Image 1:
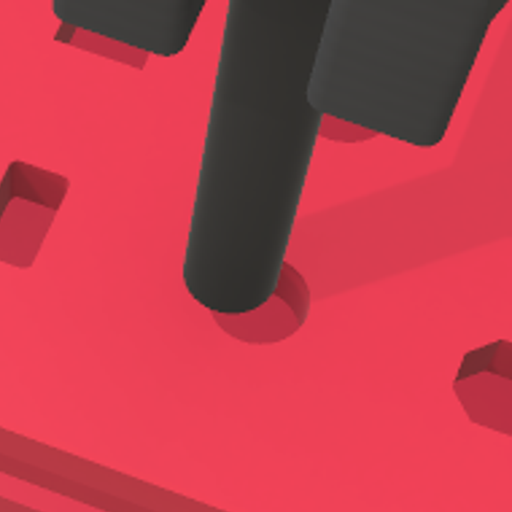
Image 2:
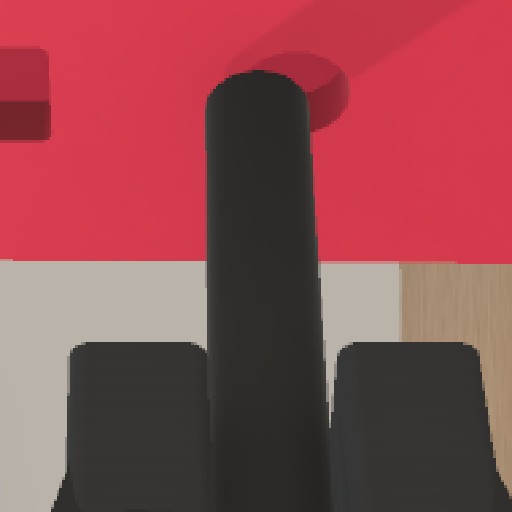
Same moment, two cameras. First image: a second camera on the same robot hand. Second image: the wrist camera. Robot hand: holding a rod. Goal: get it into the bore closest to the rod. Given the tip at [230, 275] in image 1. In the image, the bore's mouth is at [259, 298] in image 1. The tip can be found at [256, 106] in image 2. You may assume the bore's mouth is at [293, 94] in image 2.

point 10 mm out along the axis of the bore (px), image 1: [281, 213]
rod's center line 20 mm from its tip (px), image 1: [273, 77]
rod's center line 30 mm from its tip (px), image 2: [269, 445]
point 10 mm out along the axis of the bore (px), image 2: [299, 195]
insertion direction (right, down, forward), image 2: [0.08, -0.68, 0.72]
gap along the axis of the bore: 1.4 mm
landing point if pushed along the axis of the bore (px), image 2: [256, 93]
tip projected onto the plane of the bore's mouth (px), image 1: [227, 286]
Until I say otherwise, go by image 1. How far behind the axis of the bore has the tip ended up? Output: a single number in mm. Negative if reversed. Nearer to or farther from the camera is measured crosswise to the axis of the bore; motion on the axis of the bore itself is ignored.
0.5
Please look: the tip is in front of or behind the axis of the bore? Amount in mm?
behind, 0.5 mm
